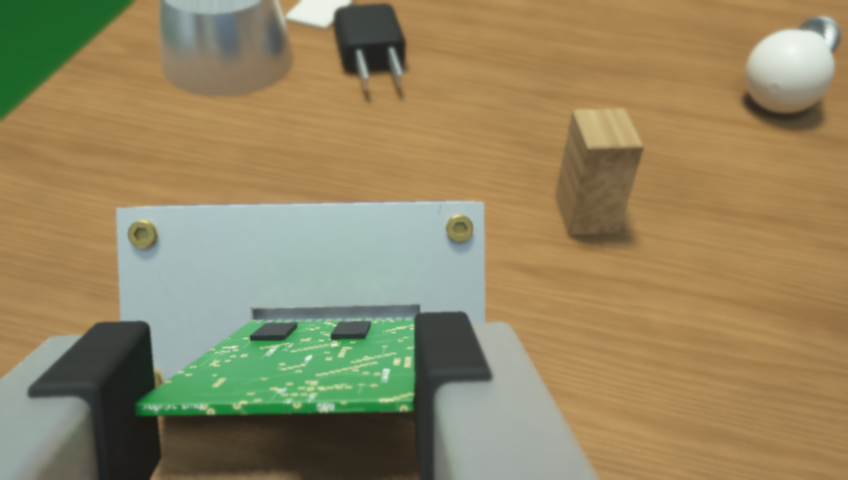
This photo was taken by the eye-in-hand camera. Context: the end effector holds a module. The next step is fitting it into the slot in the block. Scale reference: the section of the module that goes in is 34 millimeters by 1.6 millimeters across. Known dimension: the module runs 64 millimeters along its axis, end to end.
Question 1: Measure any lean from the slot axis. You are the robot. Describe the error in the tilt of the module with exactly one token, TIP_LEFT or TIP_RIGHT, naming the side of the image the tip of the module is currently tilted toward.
TIP_RIGHT

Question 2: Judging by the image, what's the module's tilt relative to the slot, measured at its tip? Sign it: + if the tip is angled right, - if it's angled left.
5°
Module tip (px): (335, 322)
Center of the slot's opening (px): (337, 315)
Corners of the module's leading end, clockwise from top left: (251, 319), (418, 317), (419, 324), (252, 327)
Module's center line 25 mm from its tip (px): (318, 346)
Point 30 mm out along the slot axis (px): (331, 341)
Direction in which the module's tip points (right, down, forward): [0.00, -0.06, 1.00]

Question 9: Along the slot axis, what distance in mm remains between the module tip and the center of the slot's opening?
Hard to tell from nearly end-on: roughly 0 to 13 mm. A side view would settle it.
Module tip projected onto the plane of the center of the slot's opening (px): (337, 314)
